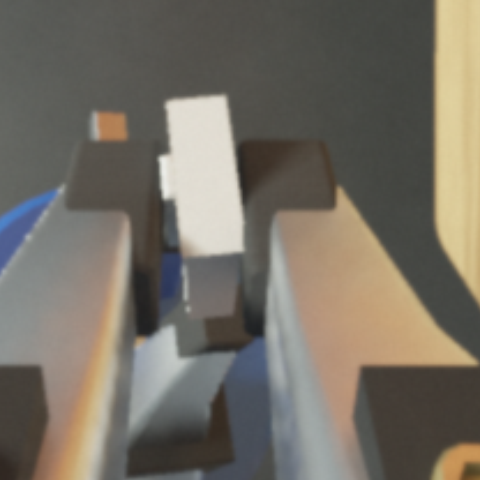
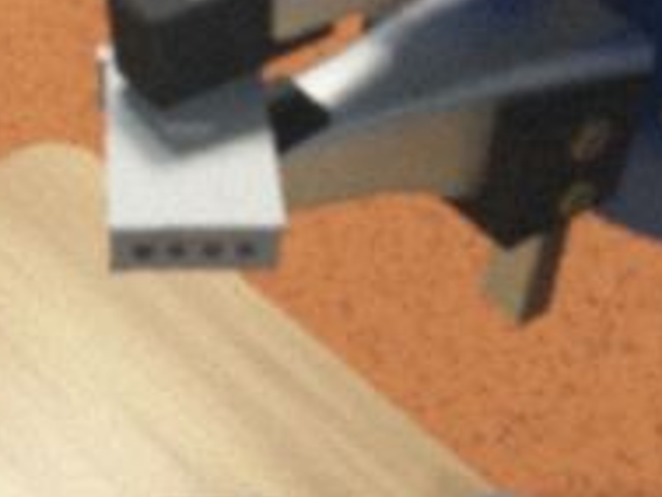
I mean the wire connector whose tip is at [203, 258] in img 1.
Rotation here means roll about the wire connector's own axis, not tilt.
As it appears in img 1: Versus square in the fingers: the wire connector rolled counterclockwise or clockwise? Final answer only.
Counterclockwise
